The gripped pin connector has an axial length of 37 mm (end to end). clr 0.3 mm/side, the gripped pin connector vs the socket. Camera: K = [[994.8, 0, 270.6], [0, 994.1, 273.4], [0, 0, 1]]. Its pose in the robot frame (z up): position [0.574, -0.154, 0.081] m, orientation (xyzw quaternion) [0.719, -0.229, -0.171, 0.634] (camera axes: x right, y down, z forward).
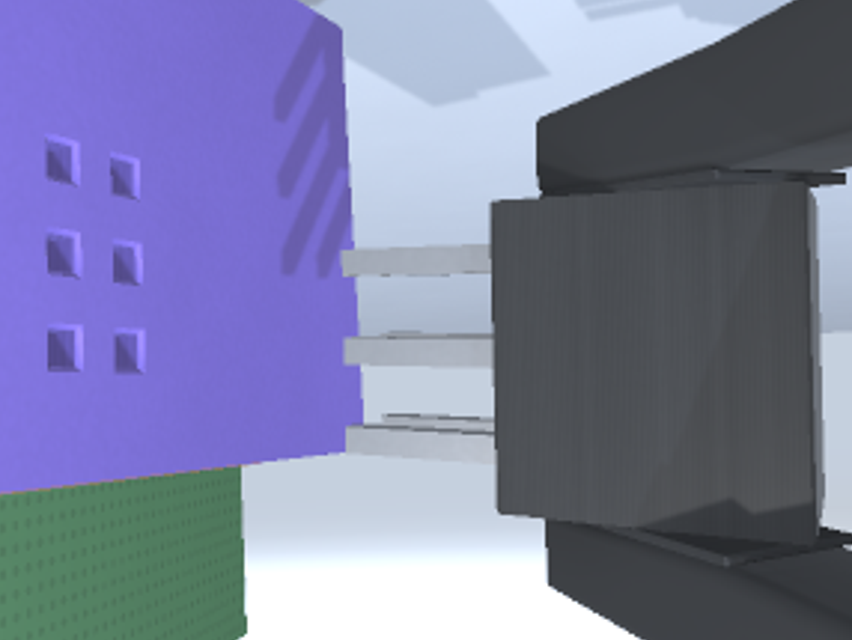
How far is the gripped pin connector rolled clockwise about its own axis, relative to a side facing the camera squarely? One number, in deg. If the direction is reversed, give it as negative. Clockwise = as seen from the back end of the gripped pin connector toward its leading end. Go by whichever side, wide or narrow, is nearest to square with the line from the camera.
-4
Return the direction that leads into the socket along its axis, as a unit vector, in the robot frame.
[-1.00, 0.00, 0.00]
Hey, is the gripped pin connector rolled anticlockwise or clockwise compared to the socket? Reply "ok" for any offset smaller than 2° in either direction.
Anticlockwise
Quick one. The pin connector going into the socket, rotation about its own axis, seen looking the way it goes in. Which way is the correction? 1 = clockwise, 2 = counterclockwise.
1
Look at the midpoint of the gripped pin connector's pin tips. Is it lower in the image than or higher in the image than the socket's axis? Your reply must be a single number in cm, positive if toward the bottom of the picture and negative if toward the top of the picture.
1.10
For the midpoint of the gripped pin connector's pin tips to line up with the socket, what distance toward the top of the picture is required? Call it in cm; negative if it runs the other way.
1.10
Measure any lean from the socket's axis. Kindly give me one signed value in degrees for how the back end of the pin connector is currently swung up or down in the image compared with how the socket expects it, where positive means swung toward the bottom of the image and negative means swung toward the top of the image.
+5°
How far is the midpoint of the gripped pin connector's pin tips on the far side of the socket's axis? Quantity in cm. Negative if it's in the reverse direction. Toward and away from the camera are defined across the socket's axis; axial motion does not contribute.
1.91
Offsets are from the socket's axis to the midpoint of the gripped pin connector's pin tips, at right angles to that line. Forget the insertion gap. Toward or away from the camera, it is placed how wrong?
Too far away from the camera
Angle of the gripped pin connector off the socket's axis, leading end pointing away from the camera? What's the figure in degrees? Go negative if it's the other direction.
-2
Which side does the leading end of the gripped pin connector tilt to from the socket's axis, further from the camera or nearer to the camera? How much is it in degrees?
2° nearer
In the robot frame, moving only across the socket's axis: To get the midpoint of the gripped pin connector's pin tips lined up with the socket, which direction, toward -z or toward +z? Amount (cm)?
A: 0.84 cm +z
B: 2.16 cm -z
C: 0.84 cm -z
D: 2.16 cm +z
C
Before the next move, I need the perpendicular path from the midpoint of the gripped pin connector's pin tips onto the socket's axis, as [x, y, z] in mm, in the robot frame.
[0.0, 20.4, -8.4]
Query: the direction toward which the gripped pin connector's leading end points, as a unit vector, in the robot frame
[-1.00, 0.04, -0.08]
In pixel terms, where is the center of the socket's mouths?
[97, 257]
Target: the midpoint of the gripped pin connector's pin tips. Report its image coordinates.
[368, 347]
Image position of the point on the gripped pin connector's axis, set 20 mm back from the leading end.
[583, 351]
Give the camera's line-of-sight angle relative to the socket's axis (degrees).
48
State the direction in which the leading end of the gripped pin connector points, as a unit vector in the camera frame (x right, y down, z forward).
[-0.86, 0.02, 0.51]
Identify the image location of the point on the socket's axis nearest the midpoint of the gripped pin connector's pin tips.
[242, 234]
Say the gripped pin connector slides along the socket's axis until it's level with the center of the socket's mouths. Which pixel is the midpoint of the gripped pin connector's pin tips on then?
[235, 358]
